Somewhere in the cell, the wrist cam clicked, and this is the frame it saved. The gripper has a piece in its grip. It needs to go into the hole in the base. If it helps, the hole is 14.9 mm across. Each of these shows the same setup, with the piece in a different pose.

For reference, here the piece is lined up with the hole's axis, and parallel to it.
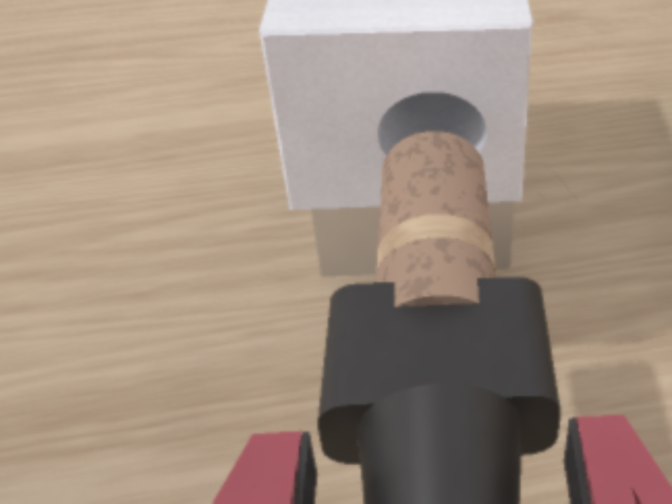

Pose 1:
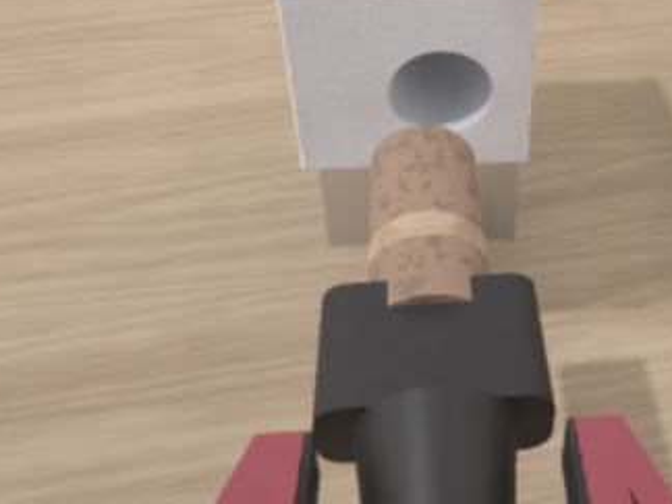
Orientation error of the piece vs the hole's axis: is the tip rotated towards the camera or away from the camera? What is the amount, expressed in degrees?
2° towards
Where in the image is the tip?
x=423, y=160
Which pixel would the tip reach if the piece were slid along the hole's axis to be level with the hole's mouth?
x=422, y=100

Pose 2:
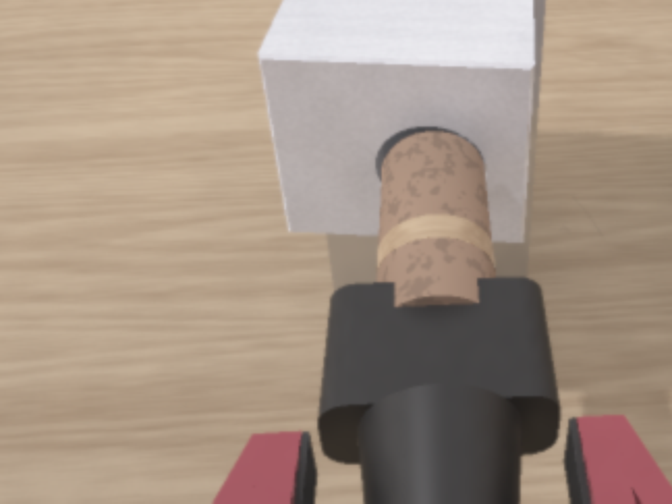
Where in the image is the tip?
x=433, y=168
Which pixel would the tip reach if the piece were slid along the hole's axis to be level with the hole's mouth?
x=434, y=157

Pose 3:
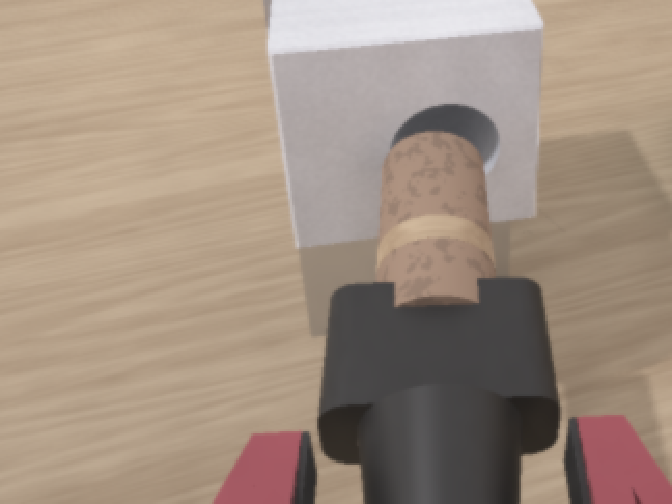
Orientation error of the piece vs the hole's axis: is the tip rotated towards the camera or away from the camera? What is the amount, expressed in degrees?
4° towards
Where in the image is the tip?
x=433, y=168
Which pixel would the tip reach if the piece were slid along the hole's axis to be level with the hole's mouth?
x=430, y=155
